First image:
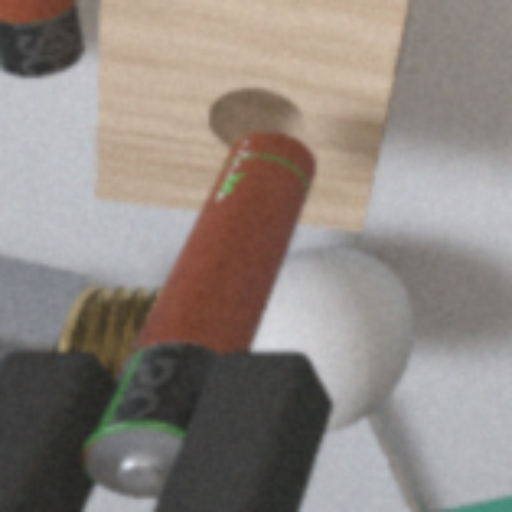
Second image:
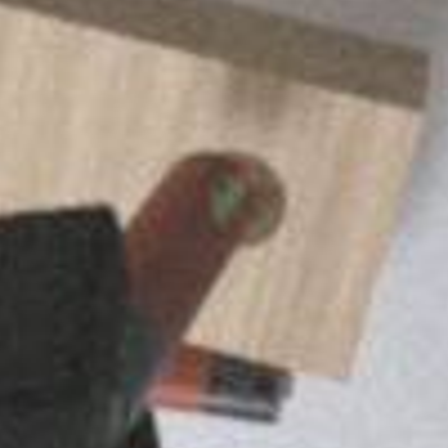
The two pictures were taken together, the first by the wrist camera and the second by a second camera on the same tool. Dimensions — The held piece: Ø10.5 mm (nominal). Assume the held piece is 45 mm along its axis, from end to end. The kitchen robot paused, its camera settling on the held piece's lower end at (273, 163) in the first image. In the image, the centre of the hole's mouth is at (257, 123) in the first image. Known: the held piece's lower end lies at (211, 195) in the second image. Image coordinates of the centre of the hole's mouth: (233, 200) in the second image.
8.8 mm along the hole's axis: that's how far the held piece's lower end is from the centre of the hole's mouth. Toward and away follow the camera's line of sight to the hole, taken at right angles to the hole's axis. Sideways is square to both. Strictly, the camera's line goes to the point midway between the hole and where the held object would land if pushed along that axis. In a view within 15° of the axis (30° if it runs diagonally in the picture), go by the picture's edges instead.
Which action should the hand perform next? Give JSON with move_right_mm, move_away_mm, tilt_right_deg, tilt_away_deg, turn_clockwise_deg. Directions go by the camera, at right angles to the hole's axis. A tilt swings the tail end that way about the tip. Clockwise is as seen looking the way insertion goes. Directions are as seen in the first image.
{"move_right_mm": -3.4, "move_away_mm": 2.4, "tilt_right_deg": 2, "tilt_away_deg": 4, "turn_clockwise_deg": 0}
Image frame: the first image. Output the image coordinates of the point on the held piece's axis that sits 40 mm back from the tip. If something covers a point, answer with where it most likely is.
(159, 428)
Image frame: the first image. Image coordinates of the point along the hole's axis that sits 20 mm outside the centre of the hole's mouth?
(214, 235)
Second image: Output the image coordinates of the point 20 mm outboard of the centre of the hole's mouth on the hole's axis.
(201, 276)
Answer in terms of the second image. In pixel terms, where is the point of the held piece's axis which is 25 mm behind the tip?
(139, 300)
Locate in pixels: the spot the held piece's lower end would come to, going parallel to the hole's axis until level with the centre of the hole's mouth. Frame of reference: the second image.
(224, 166)
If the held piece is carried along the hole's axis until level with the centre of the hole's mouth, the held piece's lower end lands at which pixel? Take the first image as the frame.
(289, 117)
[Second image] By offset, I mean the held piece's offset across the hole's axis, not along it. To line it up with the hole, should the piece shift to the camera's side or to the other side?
the other side
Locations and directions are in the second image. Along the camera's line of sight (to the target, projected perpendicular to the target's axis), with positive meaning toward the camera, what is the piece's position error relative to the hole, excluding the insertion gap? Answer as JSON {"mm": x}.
{"mm": 3}
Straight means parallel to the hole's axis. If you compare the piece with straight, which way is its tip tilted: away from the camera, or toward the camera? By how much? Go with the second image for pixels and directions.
Toward the camera, 3 degrees
